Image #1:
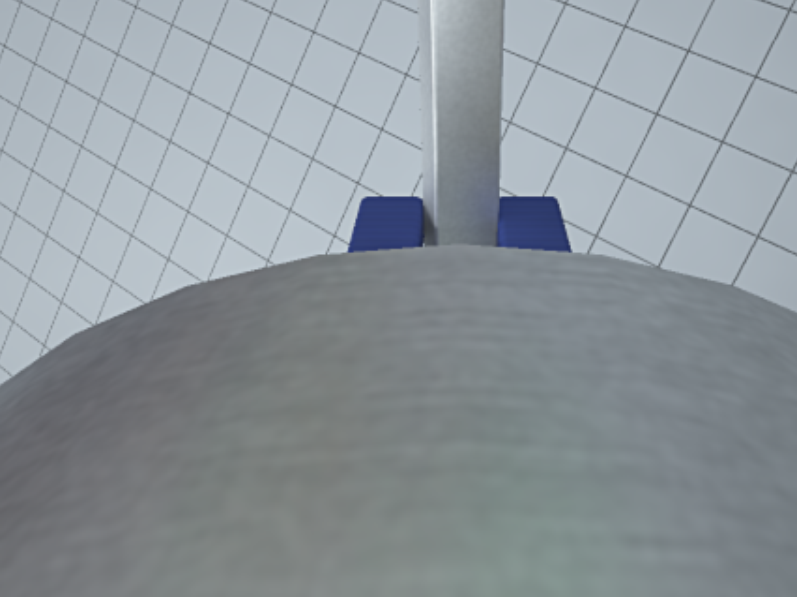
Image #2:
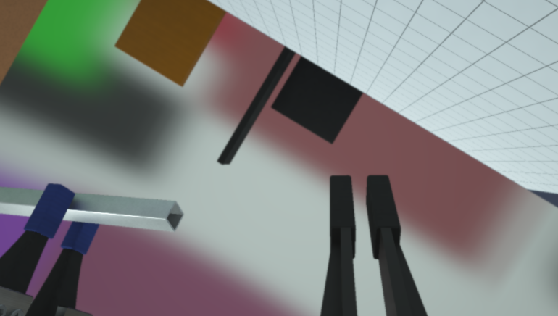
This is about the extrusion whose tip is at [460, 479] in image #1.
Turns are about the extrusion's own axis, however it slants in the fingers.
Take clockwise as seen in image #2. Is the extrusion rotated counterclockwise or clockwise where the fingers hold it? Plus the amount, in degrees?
clockwise, 14°
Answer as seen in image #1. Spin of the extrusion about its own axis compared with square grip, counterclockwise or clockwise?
counterclockwise
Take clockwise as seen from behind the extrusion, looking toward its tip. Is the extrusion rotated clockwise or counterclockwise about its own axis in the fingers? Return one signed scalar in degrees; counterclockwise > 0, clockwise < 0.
+14
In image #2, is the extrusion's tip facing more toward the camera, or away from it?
toward
